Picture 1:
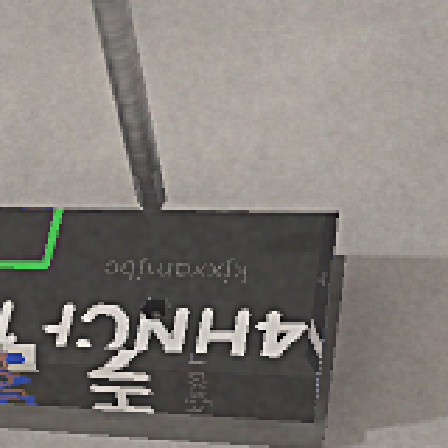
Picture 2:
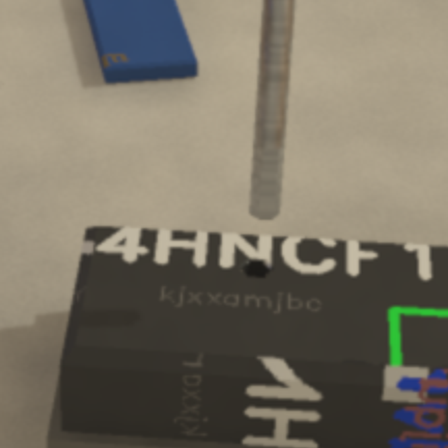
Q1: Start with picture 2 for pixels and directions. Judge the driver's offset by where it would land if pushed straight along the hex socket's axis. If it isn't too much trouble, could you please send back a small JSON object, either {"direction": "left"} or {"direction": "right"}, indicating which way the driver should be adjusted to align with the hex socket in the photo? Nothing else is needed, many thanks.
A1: {"direction": "left"}
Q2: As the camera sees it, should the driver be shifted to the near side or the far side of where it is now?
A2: the far side
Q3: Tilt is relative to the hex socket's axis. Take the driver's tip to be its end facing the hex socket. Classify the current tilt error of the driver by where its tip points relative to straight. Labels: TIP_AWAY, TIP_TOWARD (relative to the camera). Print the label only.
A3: TIP_TOWARD
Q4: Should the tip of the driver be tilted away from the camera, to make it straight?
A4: Yes
